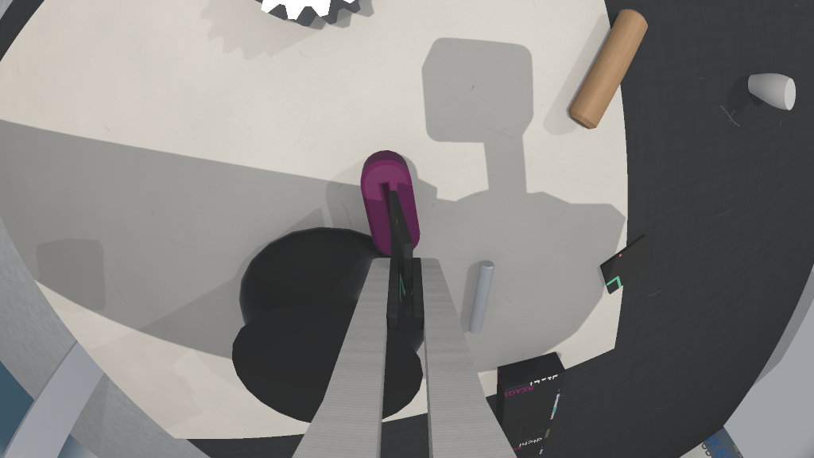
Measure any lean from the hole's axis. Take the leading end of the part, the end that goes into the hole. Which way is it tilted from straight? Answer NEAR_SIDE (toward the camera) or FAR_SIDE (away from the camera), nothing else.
NEAR_SIDE
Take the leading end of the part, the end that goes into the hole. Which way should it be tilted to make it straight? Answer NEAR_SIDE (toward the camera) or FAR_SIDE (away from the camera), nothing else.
FAR_SIDE
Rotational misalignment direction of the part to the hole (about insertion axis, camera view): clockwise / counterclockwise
clockwise
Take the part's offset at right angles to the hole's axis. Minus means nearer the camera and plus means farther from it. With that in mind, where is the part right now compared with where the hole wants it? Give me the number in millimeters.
-1.9 mm
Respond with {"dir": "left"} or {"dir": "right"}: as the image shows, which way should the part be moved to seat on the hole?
{"dir": "left"}
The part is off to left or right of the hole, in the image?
Right
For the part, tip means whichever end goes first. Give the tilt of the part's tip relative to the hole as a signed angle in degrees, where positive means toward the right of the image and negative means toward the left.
-4.5°
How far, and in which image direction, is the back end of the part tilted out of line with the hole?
4.5° to the right
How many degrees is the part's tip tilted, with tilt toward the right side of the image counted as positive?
-4.5°
